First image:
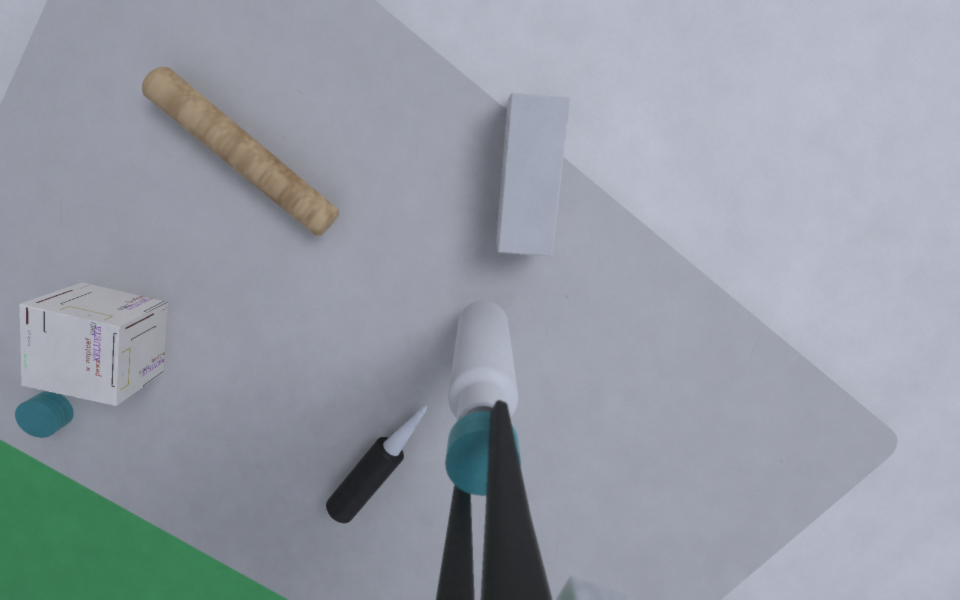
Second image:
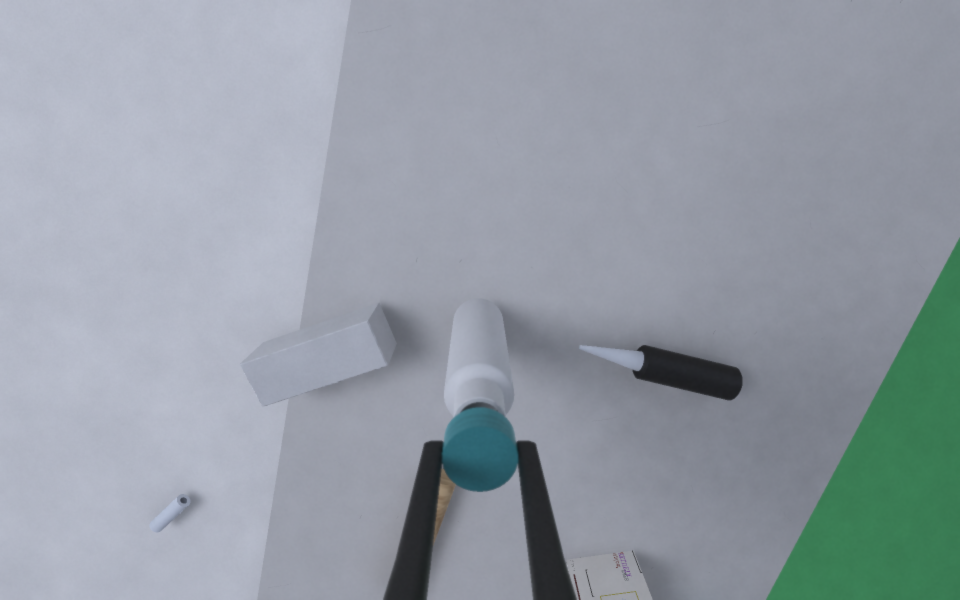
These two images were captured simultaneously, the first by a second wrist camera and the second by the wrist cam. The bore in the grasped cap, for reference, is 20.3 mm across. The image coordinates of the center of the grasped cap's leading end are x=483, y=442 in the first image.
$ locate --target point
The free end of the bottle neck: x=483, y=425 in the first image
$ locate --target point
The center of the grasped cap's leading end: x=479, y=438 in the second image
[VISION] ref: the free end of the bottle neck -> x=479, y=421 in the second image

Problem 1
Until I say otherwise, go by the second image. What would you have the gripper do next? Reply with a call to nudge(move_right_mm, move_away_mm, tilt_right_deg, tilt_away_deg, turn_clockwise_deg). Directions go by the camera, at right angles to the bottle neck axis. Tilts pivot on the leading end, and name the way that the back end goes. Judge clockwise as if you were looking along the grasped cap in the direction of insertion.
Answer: nudge(0.0, 0.0, 0, 0, 0)
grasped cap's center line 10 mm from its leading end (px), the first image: x=483, y=460
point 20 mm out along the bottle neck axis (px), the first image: x=483, y=458
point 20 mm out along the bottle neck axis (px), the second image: x=479, y=454
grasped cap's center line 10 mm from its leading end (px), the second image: x=480, y=456
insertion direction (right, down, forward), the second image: [-0.01, -0.29, 0.96]
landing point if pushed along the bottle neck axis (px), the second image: x=479, y=421
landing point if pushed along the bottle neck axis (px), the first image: x=483, y=425

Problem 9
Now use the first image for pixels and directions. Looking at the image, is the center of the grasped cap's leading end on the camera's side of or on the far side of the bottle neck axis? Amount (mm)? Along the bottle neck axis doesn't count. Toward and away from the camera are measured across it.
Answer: 0.0 mm
